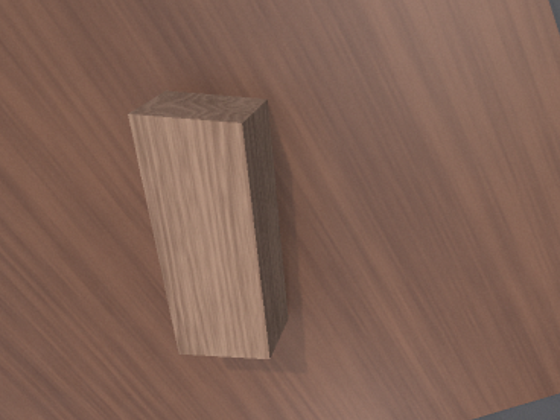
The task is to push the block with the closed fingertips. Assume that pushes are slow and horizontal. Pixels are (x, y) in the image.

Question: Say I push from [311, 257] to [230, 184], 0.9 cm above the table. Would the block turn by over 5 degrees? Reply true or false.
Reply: true
